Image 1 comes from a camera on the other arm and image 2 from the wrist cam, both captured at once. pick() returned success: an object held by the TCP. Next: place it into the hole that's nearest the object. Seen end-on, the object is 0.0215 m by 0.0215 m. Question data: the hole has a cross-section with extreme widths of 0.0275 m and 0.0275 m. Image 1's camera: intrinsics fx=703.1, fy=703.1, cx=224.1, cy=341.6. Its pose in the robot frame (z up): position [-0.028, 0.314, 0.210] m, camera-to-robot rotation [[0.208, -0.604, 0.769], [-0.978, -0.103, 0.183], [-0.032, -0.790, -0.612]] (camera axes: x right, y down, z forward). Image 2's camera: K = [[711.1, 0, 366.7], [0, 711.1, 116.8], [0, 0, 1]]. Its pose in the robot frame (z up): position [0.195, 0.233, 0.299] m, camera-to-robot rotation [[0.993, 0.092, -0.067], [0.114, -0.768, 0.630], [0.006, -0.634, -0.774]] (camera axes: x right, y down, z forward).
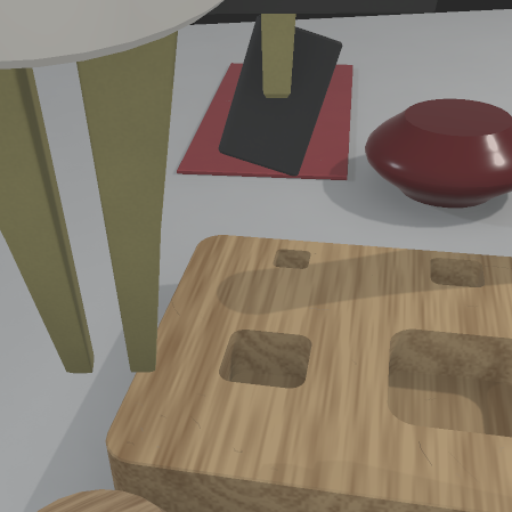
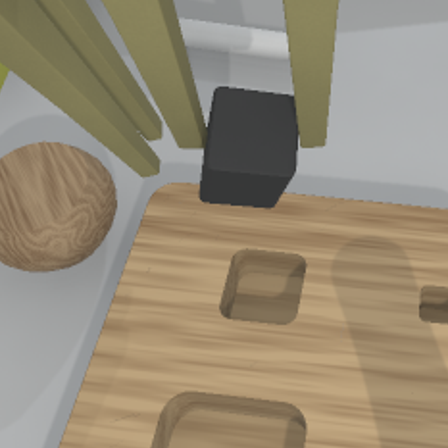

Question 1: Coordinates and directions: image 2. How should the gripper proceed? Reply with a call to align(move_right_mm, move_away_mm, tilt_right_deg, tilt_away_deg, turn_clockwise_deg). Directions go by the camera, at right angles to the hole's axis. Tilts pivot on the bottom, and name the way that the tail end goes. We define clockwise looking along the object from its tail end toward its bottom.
align(-1.2, -2.4, -9, 21, 8)
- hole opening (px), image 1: (266, 357)
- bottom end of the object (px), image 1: (257, 158)
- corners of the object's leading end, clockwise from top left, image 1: (222, 142), (291, 164), (295, 177), (219, 152)
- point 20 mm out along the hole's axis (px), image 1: (266, 306)
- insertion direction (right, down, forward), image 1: [0.03, 0.79, 0.61]
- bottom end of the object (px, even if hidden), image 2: (240, 169)
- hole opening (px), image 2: (263, 285)
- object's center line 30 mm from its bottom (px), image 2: (253, 134)
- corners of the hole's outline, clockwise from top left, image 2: (234, 247), (308, 254), (295, 326), (216, 317)
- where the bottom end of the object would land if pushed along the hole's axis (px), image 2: (265, 278)
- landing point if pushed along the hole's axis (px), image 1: (258, 356)
